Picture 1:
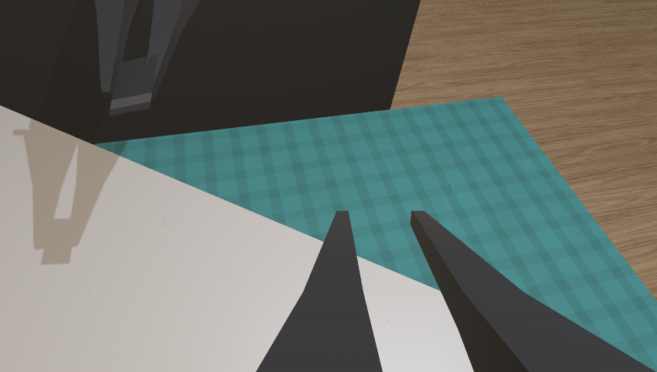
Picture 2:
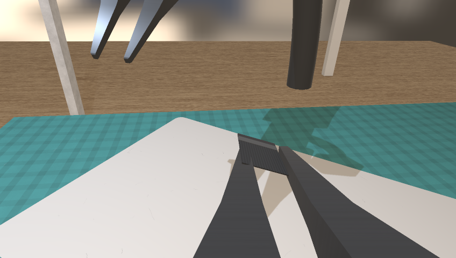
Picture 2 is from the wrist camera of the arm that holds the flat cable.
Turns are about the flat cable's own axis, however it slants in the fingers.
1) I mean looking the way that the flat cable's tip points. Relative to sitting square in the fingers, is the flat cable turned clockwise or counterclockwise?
clockwise
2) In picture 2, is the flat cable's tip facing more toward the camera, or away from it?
away
